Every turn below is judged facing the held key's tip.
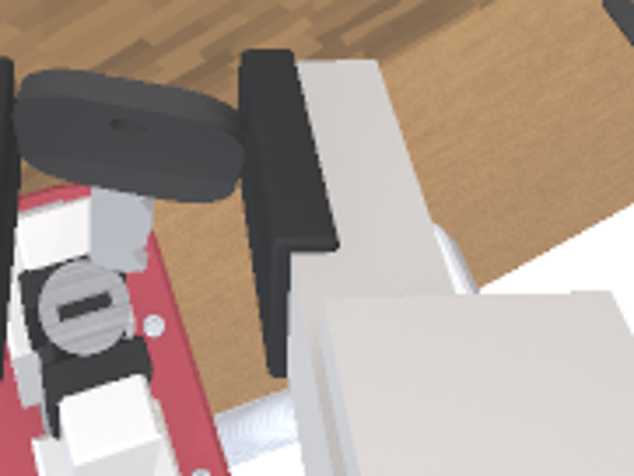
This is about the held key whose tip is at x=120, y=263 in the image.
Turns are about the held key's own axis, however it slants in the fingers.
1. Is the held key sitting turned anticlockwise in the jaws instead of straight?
yes
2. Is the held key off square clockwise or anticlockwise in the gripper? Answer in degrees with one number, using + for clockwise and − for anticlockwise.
-11.8
